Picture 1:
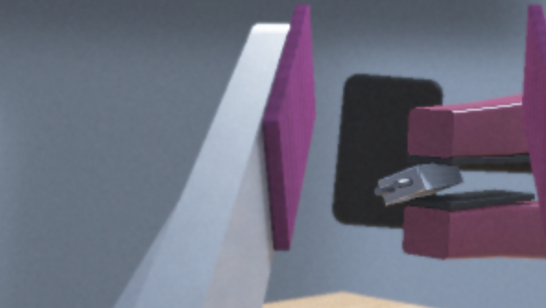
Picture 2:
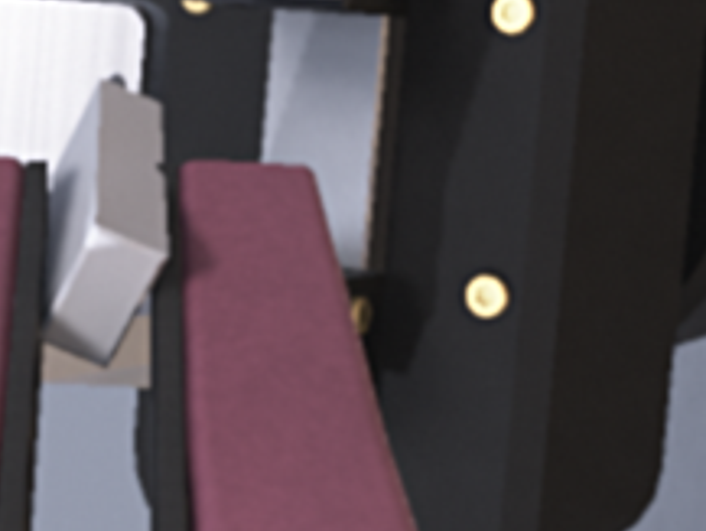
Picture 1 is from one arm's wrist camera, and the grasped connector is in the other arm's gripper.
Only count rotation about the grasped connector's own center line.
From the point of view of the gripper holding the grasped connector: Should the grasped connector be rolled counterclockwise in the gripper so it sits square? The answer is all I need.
Yes
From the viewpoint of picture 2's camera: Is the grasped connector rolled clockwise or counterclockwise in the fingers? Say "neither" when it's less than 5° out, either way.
Clockwise
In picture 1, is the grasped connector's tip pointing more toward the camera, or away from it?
Toward
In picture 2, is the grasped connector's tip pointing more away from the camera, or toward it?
Away
